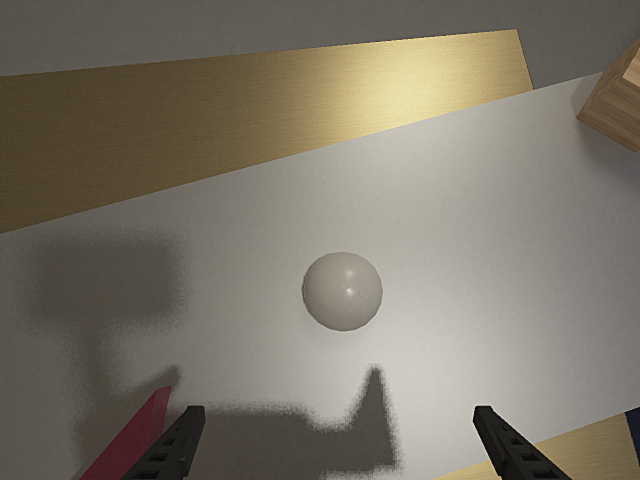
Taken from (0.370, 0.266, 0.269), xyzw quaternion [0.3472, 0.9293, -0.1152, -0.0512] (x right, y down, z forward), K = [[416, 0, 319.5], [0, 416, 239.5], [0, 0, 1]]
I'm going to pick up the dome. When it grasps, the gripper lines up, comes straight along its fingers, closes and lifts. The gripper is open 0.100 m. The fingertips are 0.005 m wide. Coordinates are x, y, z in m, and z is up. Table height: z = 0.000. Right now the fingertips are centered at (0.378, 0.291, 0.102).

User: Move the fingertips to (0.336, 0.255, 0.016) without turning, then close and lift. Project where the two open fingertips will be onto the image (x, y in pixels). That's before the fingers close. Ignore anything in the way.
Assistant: (260, 295) and (425, 295)

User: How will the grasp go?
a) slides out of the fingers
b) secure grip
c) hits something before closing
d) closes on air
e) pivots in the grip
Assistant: a
